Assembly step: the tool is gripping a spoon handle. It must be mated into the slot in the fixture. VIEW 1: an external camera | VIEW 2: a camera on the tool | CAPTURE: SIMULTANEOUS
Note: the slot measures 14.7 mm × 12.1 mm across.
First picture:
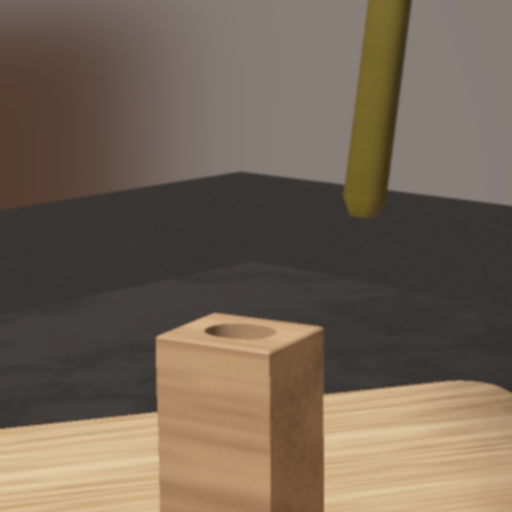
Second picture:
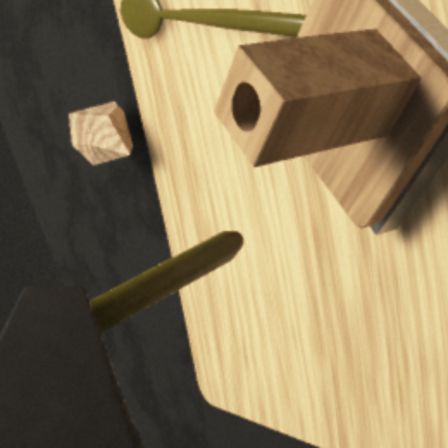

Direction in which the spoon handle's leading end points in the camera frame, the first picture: [-0.11, 0.99, 0.08]

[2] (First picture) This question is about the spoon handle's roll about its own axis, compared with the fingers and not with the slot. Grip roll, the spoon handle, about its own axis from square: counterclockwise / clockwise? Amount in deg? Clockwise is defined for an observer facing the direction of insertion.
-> Clockwise, 20°
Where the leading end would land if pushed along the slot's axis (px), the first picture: (362, 304)

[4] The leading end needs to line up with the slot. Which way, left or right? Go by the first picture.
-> Left

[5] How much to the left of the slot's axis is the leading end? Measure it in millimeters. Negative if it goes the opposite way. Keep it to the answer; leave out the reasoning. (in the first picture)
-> -24.9
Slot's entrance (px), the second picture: (245, 107)
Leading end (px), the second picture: (238, 239)
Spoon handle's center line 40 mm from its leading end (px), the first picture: (386, 27)
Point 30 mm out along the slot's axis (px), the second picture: (151, 126)

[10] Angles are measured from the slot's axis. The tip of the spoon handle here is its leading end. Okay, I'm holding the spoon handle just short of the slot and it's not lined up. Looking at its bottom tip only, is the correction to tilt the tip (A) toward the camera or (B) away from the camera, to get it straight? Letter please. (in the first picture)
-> B

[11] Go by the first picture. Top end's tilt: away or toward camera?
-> away
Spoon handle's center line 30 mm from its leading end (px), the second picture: (143, 291)
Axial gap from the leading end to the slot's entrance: 19.1 mm
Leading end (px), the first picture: (362, 216)

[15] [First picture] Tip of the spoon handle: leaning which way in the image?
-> Left

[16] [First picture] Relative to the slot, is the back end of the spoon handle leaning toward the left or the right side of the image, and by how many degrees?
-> Toward the right side, 7 degrees
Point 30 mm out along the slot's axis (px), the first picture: (238, 184)
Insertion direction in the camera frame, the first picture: [0.04, 0.98, 0.17]

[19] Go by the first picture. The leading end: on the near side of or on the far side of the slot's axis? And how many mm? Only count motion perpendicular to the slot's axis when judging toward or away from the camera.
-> Far side, 24.0 mm

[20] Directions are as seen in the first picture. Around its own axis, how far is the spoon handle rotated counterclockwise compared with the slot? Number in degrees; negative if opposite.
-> 2
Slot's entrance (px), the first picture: (240, 331)
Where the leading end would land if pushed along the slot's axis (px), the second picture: (296, 222)

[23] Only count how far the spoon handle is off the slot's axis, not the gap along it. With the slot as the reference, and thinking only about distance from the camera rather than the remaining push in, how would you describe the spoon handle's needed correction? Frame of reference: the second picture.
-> Further from the camera

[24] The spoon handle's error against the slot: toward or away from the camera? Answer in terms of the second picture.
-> Toward
